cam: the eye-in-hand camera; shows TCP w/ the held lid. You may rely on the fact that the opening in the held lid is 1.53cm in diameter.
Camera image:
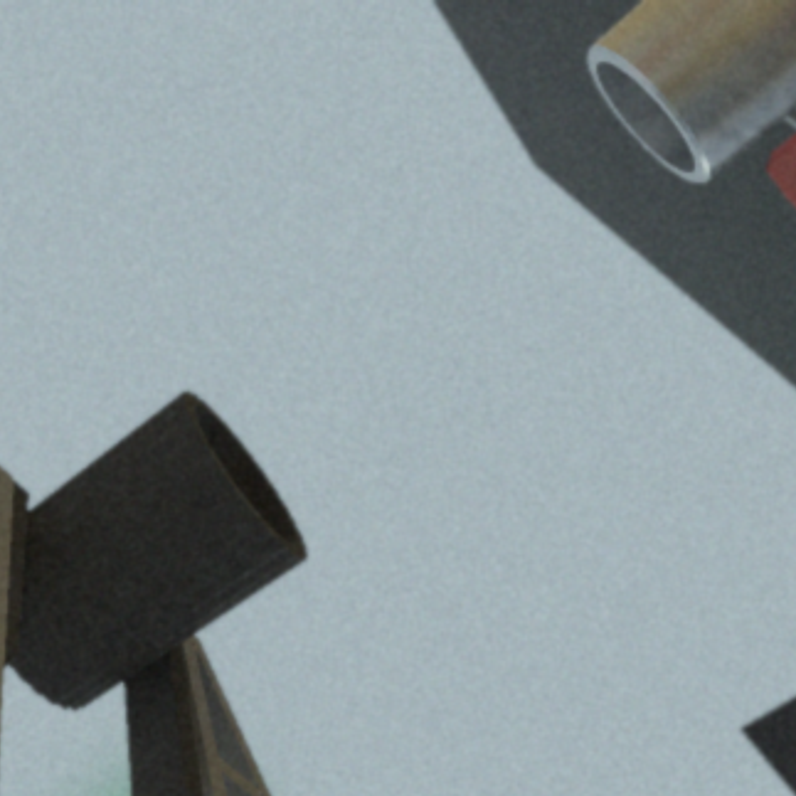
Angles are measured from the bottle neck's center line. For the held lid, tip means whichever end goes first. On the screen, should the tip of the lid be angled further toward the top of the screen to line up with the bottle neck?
Yes

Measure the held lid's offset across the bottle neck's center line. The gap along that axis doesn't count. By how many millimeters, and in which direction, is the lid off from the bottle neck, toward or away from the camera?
2.9 mm toward the camera

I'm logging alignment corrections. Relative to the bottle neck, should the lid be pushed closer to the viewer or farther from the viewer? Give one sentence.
It should be pushed farther from the viewer.

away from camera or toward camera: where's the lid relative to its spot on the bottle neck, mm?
toward camera, 2.9 mm

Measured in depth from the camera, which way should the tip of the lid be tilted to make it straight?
Toward the camera

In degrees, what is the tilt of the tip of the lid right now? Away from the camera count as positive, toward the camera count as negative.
+2°

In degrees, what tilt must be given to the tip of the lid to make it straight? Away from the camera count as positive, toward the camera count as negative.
-2°

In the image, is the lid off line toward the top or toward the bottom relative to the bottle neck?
Toward the bottom

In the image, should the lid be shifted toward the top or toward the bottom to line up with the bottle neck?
Toward the top
